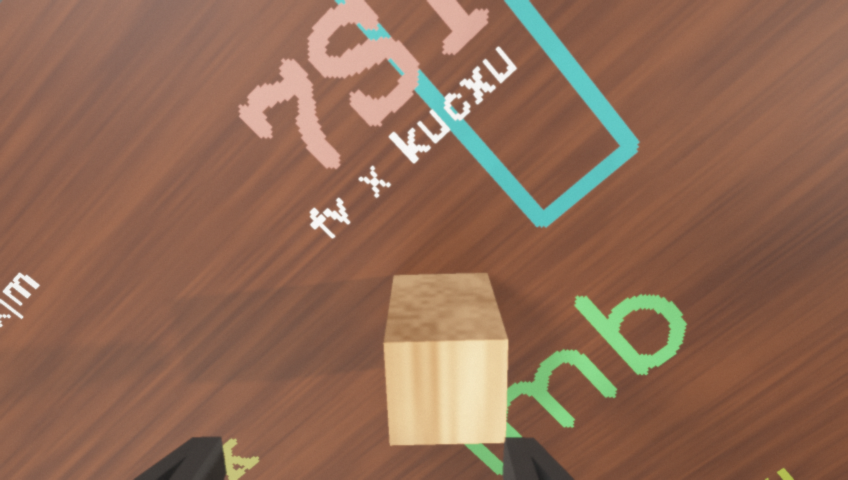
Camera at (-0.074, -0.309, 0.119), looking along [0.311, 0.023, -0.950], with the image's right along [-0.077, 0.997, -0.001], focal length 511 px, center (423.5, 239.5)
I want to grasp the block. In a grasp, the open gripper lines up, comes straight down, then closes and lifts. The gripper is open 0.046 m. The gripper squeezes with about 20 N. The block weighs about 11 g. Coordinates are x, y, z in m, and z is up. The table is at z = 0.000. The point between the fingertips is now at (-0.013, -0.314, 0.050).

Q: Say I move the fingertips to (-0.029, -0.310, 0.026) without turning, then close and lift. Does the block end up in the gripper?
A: No.
